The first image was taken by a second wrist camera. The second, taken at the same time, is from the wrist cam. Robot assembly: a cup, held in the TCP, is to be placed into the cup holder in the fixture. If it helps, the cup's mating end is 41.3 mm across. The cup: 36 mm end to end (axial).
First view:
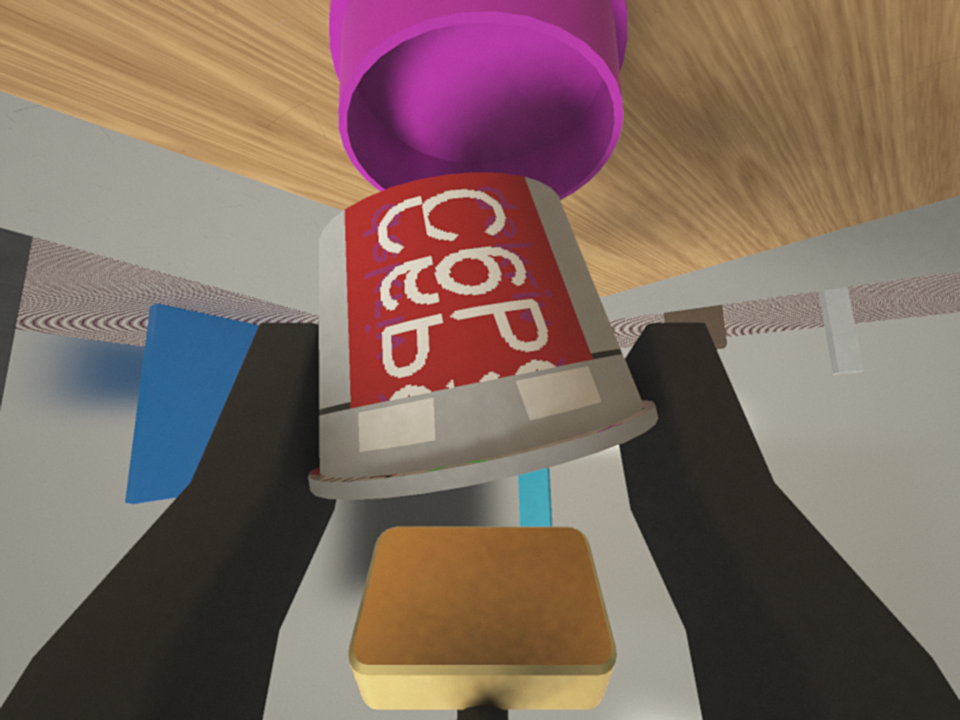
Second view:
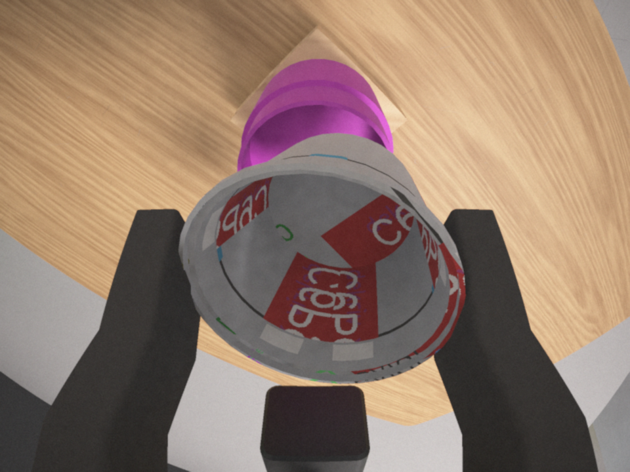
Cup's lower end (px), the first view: (444, 239)
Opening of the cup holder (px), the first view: (480, 150)
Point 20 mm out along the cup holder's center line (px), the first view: (483, 254)
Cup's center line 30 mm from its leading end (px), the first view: (478, 408)
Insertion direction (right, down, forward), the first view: [-0.02, -0.98, 0.17]
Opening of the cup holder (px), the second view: (315, 176)
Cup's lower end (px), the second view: (340, 207)
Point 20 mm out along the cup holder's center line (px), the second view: (314, 215)
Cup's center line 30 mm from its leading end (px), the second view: (318, 283)
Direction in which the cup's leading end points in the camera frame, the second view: [0.20, -0.56, 0.81]
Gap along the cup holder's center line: 16.9 mm
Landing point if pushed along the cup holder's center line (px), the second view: (338, 175)
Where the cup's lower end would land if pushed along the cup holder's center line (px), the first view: (443, 153)
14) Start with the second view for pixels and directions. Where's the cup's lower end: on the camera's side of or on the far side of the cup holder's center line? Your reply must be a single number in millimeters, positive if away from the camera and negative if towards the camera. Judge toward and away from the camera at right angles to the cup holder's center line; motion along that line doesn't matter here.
-0.3
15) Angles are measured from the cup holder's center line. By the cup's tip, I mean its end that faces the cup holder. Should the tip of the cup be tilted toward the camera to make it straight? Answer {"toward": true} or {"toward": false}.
{"toward": true}
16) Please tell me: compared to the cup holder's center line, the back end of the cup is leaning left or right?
Left
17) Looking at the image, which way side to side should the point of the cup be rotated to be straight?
Left
